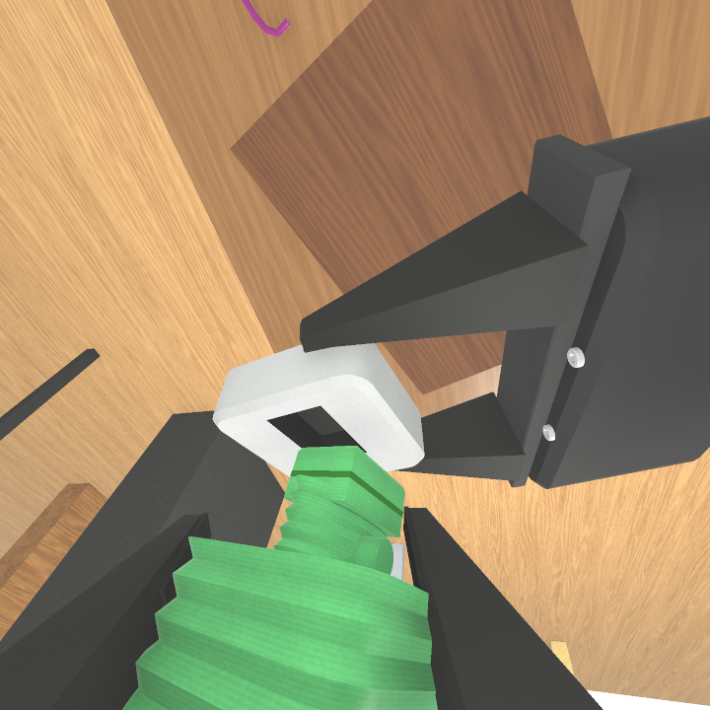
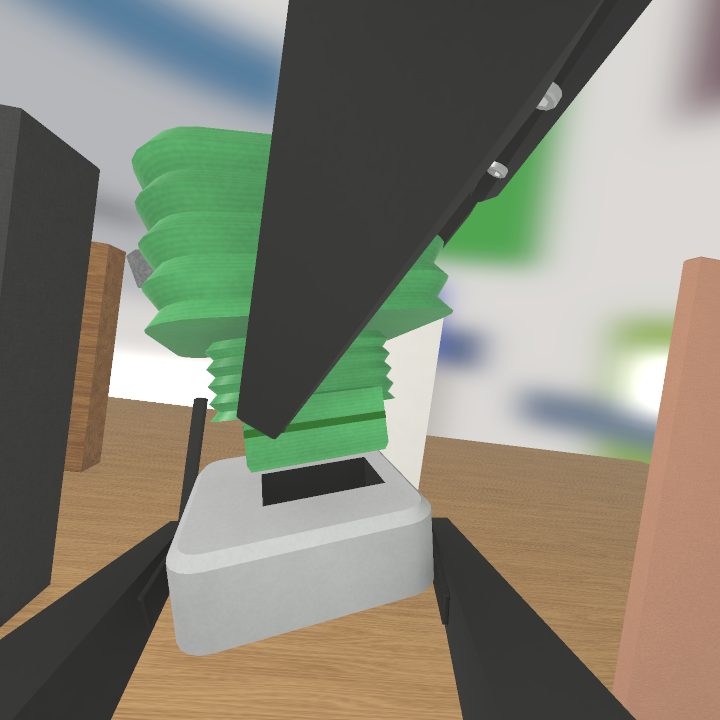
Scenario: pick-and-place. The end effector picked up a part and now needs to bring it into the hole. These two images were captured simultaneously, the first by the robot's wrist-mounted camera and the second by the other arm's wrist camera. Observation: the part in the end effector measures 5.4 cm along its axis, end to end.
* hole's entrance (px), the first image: [319, 437]
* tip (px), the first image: [355, 468]
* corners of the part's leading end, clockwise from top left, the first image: [302, 447], [356, 445], [403, 487], [354, 485]
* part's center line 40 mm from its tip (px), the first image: [313, 666]
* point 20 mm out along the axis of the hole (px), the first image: [311, 509]
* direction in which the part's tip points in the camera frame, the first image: [0.20, -0.78, 0.59]
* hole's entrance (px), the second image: [320, 478]
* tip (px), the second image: [314, 454]
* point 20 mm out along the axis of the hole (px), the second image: [313, 397]
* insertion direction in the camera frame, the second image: [0.06, 0.99, 0.12]
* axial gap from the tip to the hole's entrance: 10 mm
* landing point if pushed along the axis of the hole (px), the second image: [318, 500]
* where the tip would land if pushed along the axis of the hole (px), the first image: [356, 433]
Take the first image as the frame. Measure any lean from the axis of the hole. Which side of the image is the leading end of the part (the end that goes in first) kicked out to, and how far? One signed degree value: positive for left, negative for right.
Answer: -10°
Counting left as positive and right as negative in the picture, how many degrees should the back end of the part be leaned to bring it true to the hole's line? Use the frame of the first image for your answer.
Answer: -10°
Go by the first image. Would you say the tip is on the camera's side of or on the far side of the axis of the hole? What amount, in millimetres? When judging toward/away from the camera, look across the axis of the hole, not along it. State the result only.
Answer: camera's side, 4 mm
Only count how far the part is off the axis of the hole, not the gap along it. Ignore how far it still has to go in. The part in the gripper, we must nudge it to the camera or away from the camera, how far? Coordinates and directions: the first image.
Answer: Away from the camera, 4 mm.
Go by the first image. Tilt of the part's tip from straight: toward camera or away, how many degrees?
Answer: Toward, 6°
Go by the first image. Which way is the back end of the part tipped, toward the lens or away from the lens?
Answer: Away from the lens
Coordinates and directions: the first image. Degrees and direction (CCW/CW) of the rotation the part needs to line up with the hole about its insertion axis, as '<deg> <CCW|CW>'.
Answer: 3 CW
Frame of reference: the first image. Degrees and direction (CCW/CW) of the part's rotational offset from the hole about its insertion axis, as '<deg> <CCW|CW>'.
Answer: 3 CCW
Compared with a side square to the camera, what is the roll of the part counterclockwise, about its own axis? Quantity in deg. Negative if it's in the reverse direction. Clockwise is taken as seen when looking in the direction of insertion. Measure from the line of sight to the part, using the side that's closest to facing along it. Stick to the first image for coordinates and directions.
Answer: 34
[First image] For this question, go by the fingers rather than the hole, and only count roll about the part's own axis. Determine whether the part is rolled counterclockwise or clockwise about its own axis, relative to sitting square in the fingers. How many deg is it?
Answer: counterclockwise, 29 deg
